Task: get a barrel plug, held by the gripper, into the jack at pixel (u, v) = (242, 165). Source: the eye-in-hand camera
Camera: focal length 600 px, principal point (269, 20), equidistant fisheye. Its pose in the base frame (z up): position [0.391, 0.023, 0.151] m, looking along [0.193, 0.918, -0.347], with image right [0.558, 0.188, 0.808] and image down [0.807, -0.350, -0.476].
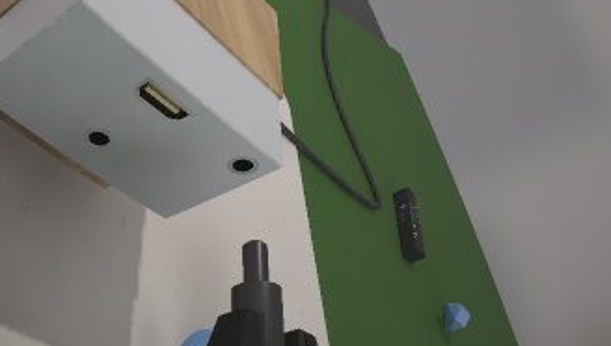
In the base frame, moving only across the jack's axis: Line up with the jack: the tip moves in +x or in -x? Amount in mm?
9.7 mm +x
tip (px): (254, 243)
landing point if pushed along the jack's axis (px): (251, 129)

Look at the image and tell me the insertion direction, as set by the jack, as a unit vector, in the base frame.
[-0.39, 0.92, 0.00]

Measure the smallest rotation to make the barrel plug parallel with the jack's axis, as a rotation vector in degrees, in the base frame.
[-2, -1, -3]
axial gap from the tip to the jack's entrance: 32.8 mm

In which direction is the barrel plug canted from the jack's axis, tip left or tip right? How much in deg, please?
0.2° left

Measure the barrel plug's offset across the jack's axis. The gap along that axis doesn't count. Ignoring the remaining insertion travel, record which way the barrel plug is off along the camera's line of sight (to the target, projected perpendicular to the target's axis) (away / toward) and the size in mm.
Toward, 15.0 mm
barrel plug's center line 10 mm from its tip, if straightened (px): (256, 284)
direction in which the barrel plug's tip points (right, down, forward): [-0.04, -0.69, 0.73]
